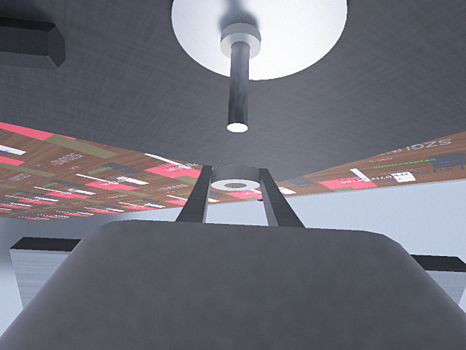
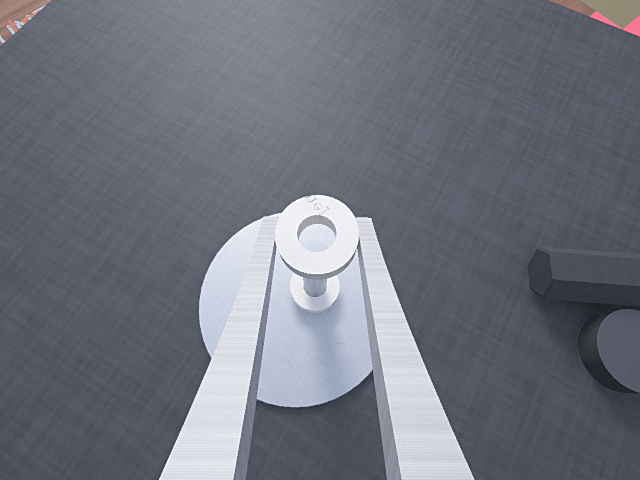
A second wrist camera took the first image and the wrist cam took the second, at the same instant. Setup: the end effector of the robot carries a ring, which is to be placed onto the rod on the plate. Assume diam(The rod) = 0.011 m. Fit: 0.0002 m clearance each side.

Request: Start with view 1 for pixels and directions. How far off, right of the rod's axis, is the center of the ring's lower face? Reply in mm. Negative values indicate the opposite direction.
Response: 0
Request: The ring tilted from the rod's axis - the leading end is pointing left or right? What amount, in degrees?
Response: Left, 2°
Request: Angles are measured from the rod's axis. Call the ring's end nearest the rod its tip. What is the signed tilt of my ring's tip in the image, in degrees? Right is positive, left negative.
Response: -2°
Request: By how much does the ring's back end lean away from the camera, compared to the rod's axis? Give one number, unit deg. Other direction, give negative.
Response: 0
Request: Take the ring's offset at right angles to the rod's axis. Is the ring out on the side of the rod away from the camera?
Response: No
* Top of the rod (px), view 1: (237,127)
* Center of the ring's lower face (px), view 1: (235,171)
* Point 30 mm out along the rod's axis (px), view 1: (235,181)
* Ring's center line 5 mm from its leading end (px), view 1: (235,181)
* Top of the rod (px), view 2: (315,254)
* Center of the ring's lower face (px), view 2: (317,241)
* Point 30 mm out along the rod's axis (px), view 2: (316,225)
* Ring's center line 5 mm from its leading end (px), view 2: (317,235)
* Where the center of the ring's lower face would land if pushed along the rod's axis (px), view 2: (316,264)
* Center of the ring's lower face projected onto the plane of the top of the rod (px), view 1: (237,125)
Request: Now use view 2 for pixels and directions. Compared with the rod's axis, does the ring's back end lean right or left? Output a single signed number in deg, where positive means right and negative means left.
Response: -2
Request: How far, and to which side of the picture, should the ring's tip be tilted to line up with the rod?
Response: 2° to the left
